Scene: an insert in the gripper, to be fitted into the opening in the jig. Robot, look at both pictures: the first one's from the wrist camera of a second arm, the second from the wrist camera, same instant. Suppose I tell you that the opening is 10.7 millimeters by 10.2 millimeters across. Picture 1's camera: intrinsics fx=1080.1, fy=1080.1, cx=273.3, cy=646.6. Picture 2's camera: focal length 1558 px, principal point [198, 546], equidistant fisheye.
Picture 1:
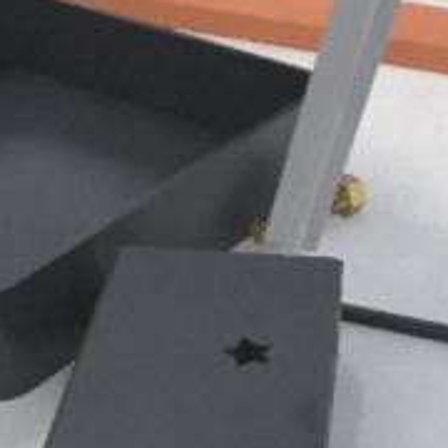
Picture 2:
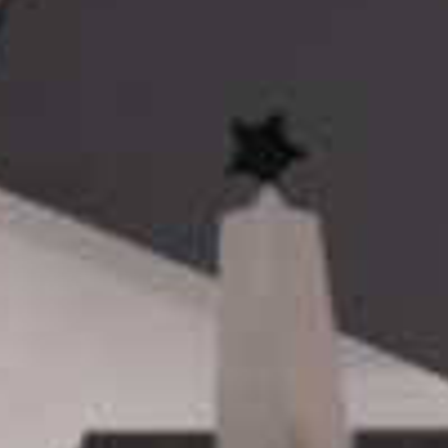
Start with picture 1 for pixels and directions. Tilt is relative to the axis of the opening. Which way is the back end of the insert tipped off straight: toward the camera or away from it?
The back end is tipped toward the camera.
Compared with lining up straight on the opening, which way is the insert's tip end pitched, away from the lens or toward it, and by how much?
Away from the lens, 3.5°
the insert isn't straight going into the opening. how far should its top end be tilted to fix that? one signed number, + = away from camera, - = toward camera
+3.5°
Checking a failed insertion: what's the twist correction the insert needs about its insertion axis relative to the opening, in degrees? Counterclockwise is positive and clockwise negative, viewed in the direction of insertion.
-26.0°
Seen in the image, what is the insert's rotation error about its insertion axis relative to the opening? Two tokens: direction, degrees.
anticlockwise 26.0
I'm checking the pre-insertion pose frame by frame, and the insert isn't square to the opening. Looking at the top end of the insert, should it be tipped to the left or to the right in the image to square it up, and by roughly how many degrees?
To the left, about 15.0°
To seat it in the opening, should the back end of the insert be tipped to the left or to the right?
left
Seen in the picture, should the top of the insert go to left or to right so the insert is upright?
left
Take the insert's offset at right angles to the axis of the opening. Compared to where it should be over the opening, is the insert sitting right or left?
right
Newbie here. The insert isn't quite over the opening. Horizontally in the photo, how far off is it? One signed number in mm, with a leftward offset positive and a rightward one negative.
-7.8 mm
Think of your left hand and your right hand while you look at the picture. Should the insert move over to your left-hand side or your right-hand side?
It should move over to the left-hand side.
